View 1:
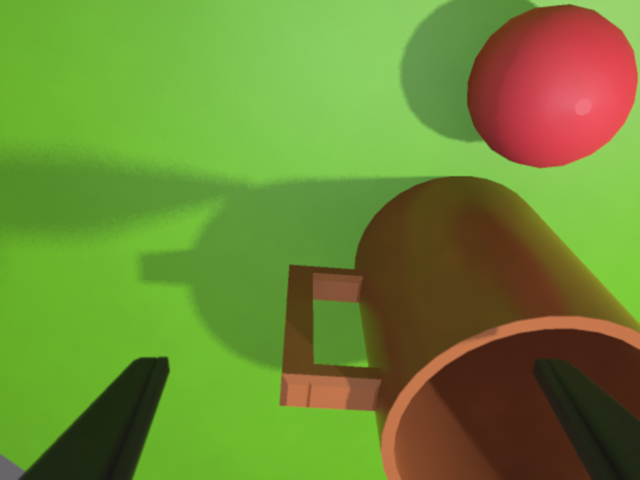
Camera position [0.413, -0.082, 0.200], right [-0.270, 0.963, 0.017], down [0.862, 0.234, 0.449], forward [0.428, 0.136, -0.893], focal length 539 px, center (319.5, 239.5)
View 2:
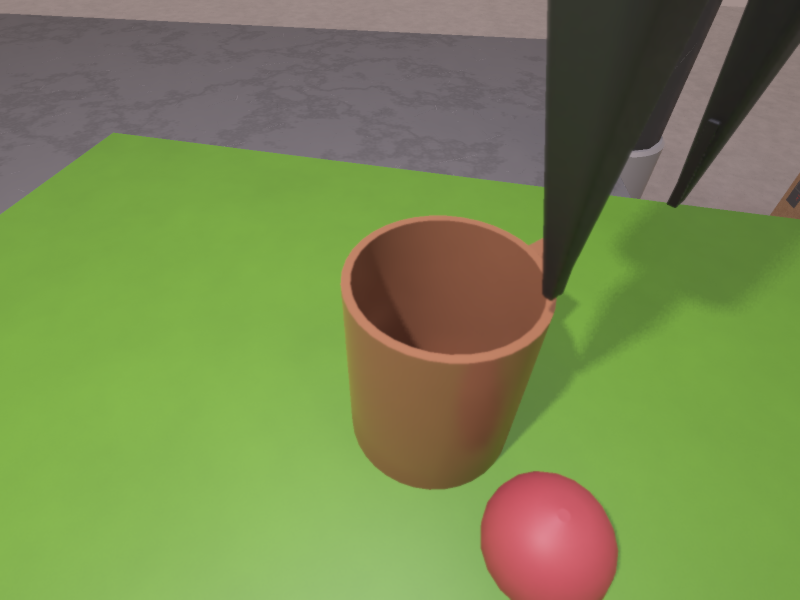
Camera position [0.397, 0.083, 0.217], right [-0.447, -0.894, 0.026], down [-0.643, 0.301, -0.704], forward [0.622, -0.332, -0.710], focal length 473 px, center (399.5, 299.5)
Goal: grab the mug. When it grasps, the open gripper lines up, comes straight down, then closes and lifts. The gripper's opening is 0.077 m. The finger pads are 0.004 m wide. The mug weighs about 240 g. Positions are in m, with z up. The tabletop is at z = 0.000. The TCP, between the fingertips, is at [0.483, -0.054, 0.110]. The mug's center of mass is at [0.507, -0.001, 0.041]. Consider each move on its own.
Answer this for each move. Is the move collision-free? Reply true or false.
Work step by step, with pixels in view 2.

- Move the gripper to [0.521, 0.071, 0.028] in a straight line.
Path of the gripper's tip: [620, 244] to [292, 409]
Height above the table: 0.110 m to 0.028 m
After 0.048 m, a finger hits the mug at [418, 348].
Answer: false

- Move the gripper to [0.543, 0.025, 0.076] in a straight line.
Path of the gripper's tip: [620, 244] to [362, 273]
Height above the table: 0.110 m to 0.076 m
After 0.066 m, a finger hits the mug at [353, 300].
Answer: false

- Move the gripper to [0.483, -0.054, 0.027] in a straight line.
Path of the gripper's tip: [620, 244] to [560, 376]
Height above the table: 0.110 m to 0.027 m
After 0.015 m, a finger hits the mug at [548, 321].
Answer: false
